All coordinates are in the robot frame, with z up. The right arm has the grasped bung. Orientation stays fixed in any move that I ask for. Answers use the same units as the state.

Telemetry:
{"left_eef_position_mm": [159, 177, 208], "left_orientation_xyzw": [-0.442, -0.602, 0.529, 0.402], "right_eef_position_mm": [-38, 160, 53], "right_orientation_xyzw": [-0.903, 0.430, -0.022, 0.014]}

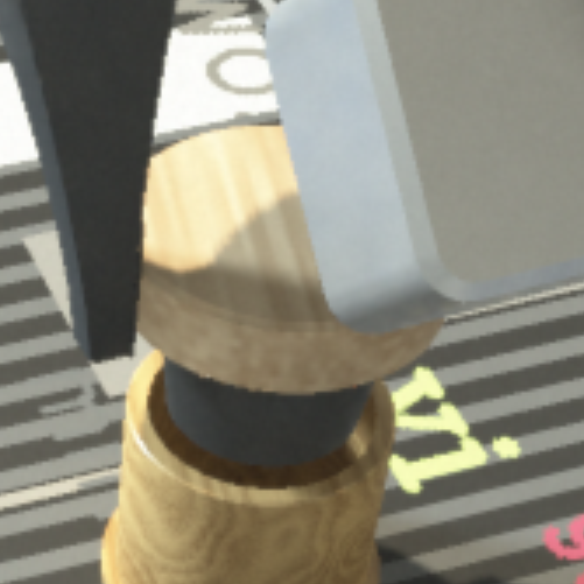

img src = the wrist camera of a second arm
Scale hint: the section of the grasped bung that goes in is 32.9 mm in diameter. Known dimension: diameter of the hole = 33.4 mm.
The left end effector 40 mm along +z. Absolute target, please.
[159, 177, 248]
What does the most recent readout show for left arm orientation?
[-0.442, -0.602, 0.529, 0.402]
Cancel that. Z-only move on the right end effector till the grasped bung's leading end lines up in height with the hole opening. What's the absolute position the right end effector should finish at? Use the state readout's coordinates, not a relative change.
[-38, 160, 51]
